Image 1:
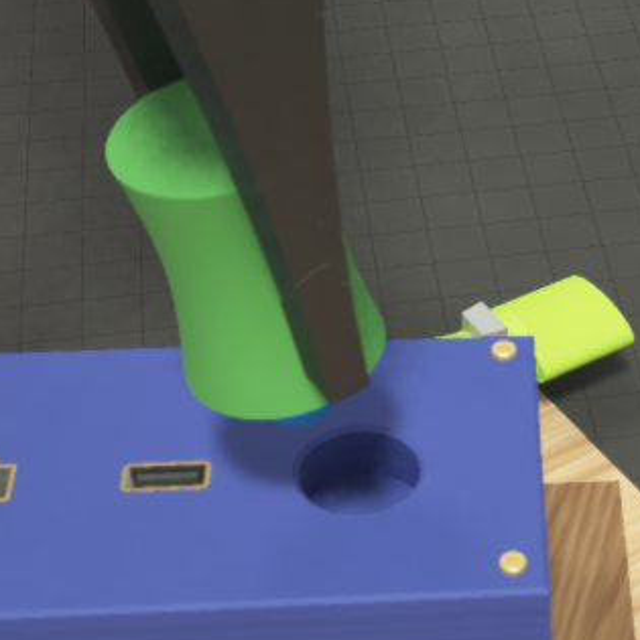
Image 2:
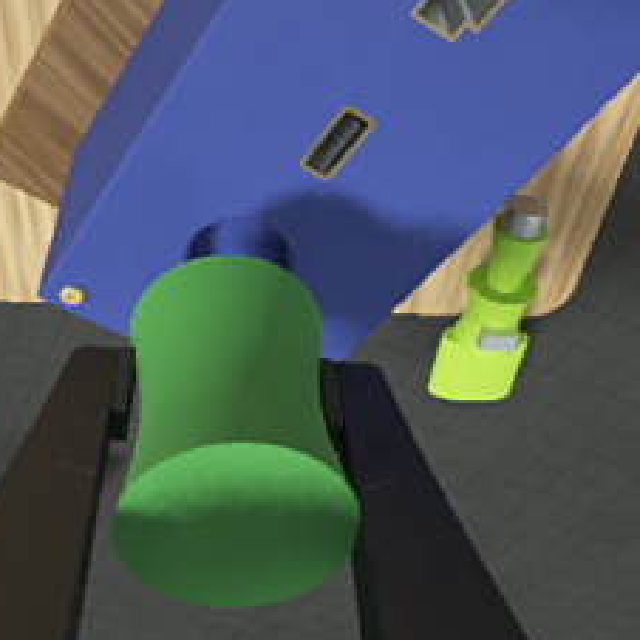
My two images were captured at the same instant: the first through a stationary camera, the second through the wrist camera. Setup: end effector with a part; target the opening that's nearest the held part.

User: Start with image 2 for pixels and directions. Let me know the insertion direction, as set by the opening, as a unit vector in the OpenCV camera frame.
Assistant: [0.01, -0.71, 0.71]
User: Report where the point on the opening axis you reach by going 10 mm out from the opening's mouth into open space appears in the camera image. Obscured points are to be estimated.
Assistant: (238, 297)
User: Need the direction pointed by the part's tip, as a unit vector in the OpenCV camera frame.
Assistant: [-0.04, -0.62, 0.78]
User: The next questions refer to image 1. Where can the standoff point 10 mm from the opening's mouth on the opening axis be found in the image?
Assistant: (354, 423)
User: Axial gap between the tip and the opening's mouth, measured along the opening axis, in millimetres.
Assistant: 21.5 mm
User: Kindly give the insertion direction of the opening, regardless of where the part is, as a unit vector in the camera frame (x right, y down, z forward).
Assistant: [-0.03, 0.74, 0.68]
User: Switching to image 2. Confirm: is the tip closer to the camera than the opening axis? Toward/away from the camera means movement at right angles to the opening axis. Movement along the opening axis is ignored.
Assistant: Yes
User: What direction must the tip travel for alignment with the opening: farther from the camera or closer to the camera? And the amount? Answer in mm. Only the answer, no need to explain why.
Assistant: 9.6 mm farther
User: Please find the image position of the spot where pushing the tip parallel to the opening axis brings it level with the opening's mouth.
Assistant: (226, 221)
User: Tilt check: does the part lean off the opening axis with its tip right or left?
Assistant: Left
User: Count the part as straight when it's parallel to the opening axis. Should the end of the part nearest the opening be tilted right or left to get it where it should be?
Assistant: right
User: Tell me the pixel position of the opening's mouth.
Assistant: (238, 262)
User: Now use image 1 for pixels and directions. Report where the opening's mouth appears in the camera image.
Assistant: (358, 468)
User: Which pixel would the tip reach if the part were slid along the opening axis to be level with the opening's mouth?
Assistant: (313, 501)
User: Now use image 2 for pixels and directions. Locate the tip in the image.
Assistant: (224, 298)
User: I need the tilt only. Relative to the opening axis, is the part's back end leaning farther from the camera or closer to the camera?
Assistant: Closer
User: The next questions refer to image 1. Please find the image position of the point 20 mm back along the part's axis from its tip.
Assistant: (270, 301)
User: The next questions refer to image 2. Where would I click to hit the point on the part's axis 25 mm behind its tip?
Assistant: (229, 396)
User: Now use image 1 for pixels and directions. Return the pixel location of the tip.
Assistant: (300, 400)
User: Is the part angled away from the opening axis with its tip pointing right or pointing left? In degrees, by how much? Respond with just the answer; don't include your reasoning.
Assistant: 7° right
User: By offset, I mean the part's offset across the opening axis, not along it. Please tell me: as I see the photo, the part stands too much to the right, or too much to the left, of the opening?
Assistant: Too much to the left
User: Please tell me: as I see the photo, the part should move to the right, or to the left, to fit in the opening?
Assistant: To the right
